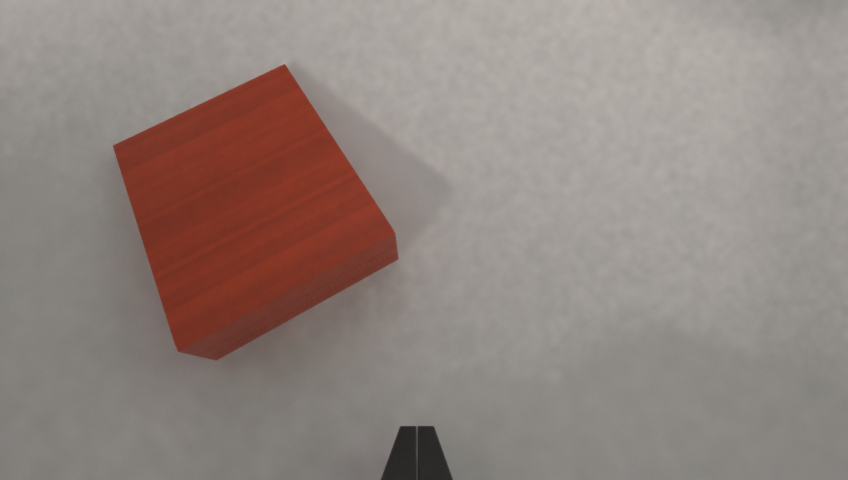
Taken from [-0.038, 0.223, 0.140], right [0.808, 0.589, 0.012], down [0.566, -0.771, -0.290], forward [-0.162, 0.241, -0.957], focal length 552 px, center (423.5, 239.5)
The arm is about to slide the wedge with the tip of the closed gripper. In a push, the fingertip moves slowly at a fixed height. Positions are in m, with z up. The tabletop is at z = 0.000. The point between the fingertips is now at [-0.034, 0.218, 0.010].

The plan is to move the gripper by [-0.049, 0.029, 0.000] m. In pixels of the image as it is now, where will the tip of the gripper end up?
[327, 218]

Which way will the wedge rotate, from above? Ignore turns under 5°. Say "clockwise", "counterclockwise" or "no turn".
counterclockwise
